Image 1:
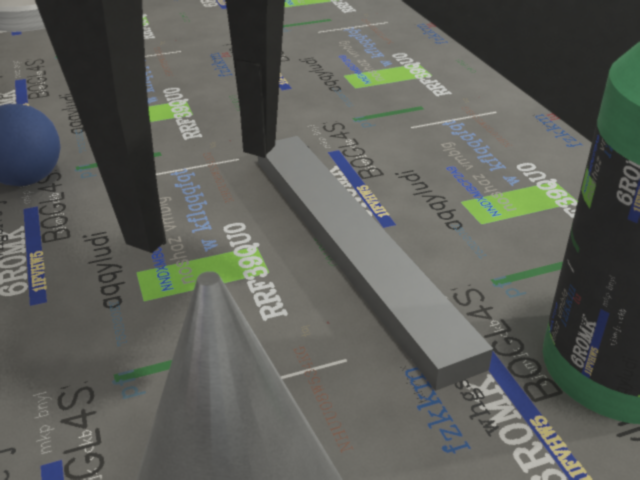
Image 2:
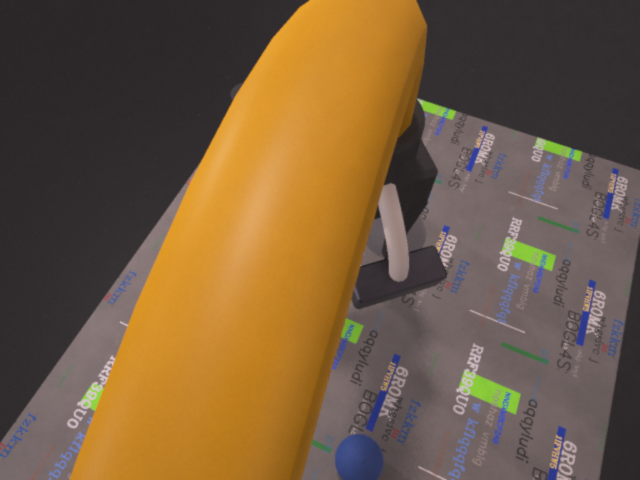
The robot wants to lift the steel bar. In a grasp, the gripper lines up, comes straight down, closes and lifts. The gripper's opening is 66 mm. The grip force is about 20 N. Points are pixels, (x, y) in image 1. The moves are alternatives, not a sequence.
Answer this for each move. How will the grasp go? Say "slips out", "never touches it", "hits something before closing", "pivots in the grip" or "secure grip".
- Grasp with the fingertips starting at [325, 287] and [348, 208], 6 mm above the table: hits something before closing
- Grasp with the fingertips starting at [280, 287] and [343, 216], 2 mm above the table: hits something before closing
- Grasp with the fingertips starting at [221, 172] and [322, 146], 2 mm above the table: pivots in the grip
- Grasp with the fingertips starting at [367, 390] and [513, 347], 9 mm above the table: hits something before closing
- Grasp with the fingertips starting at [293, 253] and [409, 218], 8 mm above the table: secure grip
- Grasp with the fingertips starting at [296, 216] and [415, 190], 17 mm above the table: never touches it
